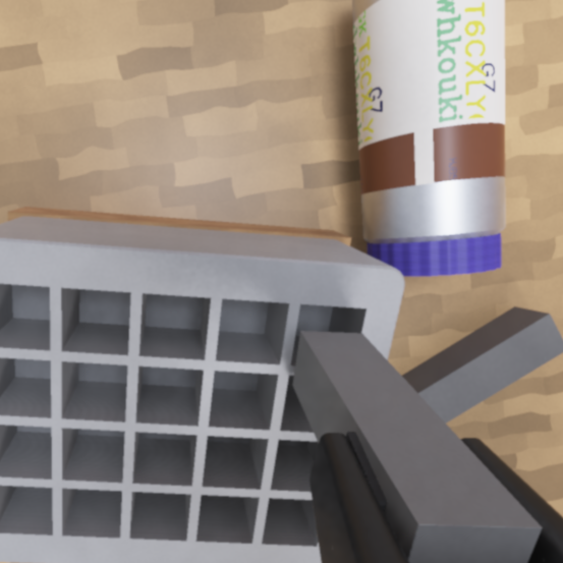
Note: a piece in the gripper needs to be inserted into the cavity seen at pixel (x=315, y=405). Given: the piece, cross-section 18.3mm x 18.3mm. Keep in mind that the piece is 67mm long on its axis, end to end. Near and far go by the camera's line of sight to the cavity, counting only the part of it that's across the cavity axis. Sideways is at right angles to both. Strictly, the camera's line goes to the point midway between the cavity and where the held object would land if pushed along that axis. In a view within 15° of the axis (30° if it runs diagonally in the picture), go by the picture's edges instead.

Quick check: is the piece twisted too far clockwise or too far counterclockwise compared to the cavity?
counterclockwise
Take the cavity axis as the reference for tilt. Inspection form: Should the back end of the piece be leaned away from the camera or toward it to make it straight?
The back end should be leaned 2° toward the camera.
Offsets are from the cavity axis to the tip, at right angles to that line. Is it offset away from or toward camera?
Toward
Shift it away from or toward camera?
Away
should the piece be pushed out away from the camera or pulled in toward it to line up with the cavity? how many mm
pushed out away from the camera, 14.4 mm
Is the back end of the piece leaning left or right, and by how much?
Left, 2°
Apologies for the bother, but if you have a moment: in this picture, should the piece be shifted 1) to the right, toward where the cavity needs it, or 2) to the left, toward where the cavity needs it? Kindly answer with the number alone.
2
